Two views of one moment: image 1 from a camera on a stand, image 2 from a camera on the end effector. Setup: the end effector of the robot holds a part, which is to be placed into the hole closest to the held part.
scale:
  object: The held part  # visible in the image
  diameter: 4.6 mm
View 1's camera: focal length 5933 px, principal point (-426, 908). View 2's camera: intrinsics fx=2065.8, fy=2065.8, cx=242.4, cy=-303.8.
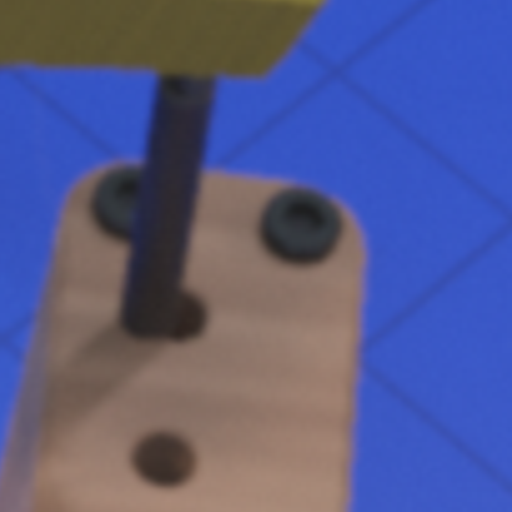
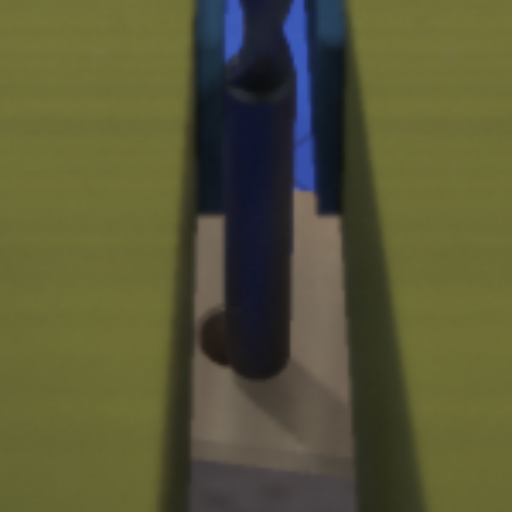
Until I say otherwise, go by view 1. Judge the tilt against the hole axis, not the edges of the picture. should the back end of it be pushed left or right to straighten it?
right

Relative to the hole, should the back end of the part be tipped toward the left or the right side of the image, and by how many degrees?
Toward the right side, 3.3 degrees

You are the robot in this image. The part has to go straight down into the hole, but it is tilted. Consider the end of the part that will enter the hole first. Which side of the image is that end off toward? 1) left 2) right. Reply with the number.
2

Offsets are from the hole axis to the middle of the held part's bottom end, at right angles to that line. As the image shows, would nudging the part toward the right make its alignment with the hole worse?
No

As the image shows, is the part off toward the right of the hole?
No

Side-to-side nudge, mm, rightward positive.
2.0 mm

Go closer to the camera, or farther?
Farther.
